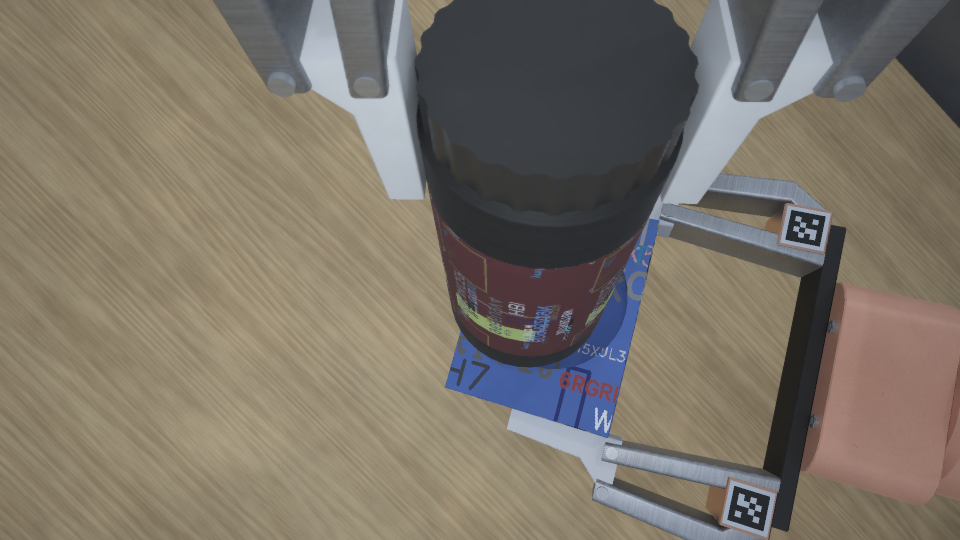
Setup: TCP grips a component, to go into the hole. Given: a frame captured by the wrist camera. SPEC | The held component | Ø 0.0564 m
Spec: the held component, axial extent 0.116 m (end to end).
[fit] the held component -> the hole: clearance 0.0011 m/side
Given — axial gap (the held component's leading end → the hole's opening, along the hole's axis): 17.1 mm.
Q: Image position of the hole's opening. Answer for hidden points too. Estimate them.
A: (552, 295)
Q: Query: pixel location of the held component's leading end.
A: (525, 295)
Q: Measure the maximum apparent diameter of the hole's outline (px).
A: 145
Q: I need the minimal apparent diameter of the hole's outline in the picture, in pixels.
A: 142
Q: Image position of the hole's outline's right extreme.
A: (627, 292)
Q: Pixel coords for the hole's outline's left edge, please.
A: (482, 298)
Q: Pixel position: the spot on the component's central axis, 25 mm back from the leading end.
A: (529, 267)
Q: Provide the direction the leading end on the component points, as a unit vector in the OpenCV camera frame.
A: [0.02, 0.43, 0.90]
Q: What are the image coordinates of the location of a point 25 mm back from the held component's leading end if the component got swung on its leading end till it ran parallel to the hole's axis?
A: (512, 283)
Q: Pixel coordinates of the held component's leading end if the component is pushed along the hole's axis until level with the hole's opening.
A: (532, 302)
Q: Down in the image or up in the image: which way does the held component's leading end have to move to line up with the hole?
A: up
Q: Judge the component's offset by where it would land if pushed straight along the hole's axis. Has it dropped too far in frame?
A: Yes
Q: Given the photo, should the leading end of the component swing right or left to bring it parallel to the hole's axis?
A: right
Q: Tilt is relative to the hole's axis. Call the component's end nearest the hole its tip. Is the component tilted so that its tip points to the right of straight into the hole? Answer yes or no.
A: no
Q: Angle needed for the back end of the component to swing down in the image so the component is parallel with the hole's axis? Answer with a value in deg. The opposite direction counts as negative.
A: 13
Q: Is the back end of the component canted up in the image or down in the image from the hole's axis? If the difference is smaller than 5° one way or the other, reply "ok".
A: up
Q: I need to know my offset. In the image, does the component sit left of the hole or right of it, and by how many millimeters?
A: Left of it, 8.1 mm
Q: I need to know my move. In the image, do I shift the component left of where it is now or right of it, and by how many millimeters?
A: Right of it, 8.1 mm
